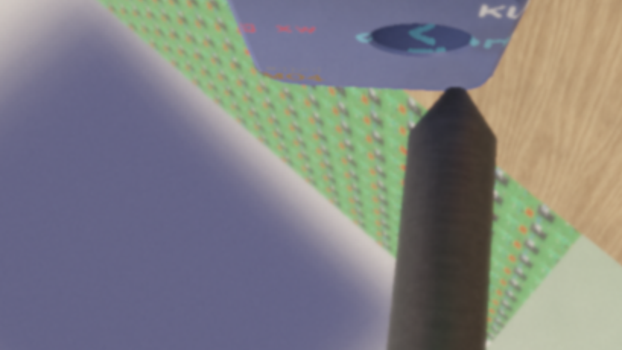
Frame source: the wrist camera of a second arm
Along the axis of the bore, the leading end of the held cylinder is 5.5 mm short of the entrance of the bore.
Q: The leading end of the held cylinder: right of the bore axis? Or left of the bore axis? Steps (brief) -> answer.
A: Leading end at [456, 92], bore at [421, 41]
Gap along the axis ≈ 5.5 mm
Pushed straight in, it lands at [457, 40]
Its miss has a component of 36.1 px right
Scale that way ≈ 9.62 px/mm
Offset = 36.1 / 9.62 = 3.8 mm
Final answer: right
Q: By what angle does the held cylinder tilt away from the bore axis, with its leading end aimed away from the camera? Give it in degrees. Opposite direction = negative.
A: 14
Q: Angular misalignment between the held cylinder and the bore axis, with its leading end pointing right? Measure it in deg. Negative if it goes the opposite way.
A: 3
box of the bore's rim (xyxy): [370, 24, 472, 56]
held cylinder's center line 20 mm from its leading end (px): [441, 281]
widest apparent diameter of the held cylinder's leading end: 23 px
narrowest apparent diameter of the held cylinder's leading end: 11 px
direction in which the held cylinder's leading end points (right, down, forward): [0.08, -0.89, 0.45]
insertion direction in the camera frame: [0.03, -0.97, 0.22]
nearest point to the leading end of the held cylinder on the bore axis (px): [419, 92]
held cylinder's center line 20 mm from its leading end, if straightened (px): [451, 290]
